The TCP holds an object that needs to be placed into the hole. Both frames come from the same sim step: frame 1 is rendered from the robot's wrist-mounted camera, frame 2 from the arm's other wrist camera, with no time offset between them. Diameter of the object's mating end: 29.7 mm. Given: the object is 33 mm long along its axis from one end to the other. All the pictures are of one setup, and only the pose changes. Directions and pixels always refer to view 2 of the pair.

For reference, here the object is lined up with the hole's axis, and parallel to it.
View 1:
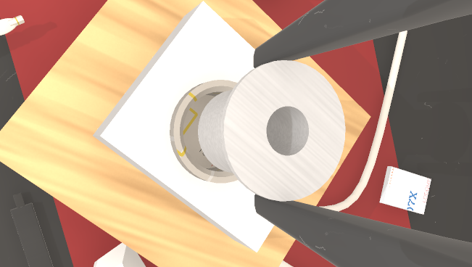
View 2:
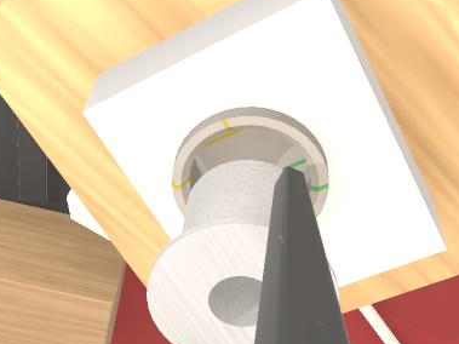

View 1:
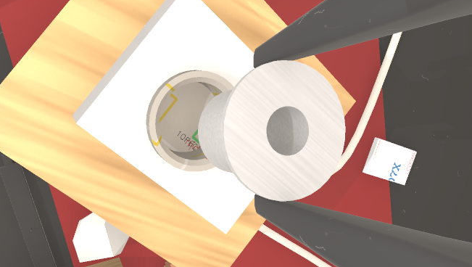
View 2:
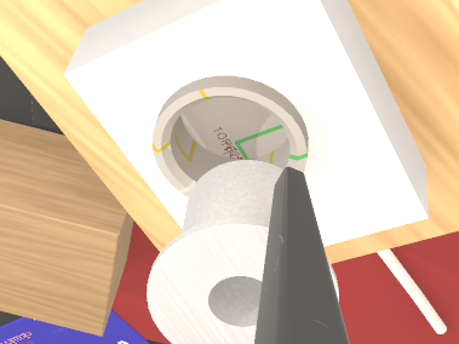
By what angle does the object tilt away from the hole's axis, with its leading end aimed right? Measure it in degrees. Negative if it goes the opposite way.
-3.3
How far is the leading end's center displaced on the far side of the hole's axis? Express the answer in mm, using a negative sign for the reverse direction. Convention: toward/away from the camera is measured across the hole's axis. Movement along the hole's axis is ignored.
2.8
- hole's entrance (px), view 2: x=228, y=153
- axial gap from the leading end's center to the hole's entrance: 17.4 mm

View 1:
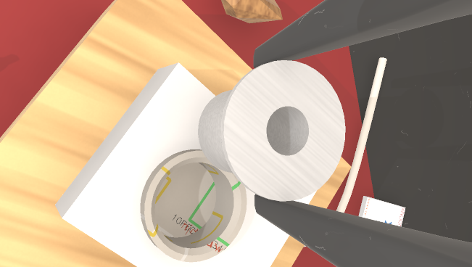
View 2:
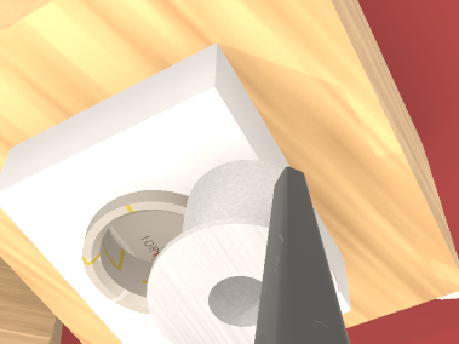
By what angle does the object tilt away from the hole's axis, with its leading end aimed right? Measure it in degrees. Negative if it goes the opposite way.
2.5
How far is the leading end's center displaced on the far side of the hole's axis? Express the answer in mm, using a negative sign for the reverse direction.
-20.4
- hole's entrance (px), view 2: x=157, y=262
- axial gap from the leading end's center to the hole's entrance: 2.6 mm

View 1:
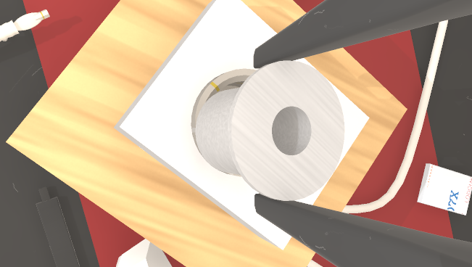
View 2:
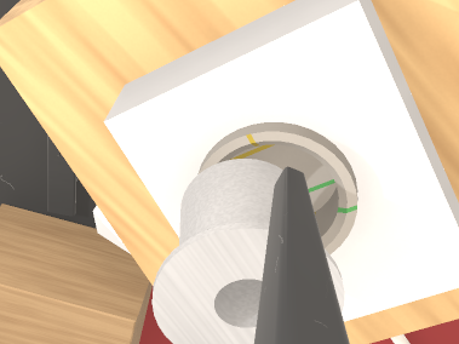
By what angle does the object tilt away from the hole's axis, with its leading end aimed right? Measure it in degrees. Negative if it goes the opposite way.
-8.8
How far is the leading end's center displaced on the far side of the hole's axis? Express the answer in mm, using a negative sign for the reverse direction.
0.9
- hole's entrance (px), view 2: x=273, y=205
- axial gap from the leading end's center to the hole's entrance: 3.2 mm
